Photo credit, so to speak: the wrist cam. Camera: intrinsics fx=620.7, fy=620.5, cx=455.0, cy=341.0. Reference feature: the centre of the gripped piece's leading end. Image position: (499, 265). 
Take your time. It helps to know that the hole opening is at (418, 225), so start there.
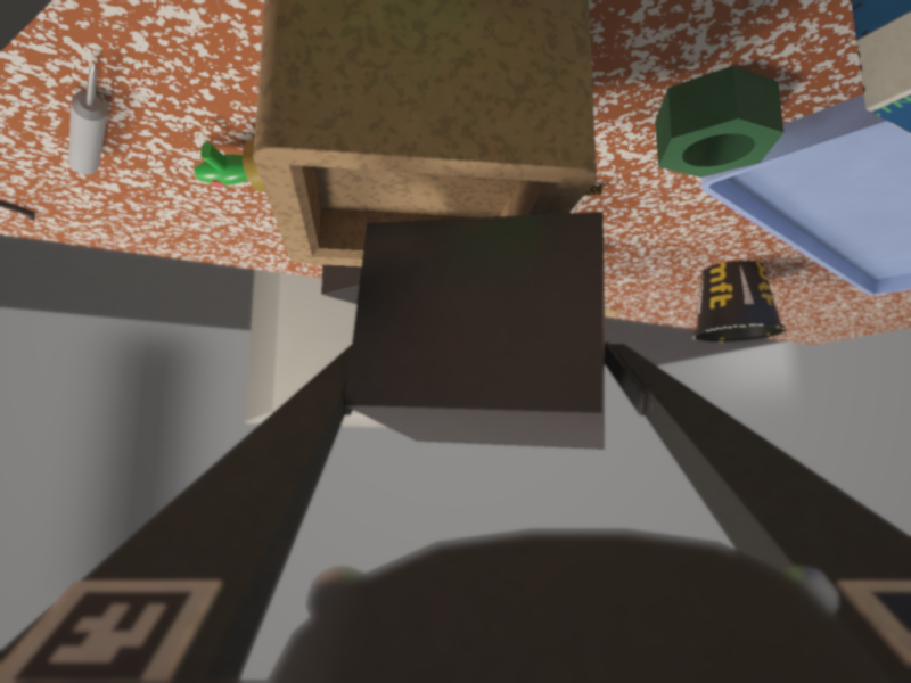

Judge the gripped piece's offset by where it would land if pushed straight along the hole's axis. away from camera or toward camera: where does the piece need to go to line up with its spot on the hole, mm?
toward camera, 3.7 mm
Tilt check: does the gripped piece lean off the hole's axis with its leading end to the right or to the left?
Right
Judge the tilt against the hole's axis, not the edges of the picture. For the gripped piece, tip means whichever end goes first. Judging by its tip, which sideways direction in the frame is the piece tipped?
Right
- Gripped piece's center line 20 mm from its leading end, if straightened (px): (500, 341)
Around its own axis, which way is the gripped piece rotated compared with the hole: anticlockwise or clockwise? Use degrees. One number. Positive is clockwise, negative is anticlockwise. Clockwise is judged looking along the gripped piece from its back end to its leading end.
-22
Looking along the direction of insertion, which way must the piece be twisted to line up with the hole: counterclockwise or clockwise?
clockwise
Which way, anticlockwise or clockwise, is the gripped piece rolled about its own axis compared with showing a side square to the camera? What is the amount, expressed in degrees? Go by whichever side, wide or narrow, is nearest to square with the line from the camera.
11 degrees anticlockwise
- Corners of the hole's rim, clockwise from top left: (299, 169), (551, 186), (499, 263), (318, 255)
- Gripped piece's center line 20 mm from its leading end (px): (495, 339)
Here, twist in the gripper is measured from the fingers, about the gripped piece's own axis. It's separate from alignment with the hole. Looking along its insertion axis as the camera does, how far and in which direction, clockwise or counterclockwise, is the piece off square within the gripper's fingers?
It's 13° counterclockwise off square in the fingers.
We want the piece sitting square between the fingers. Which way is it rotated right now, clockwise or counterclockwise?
Right now it's rotated counterclockwise, by 13°.
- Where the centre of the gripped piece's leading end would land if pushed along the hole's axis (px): (498, 230)
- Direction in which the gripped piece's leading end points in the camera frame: [0.07, -0.96, 0.28]
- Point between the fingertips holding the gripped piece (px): (487, 351)
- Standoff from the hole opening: 9.7 mm
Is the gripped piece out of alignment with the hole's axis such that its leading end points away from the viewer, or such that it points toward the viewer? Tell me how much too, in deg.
5 degrees away
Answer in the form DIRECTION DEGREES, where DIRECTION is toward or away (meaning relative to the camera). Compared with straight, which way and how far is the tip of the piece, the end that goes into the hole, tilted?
away 5
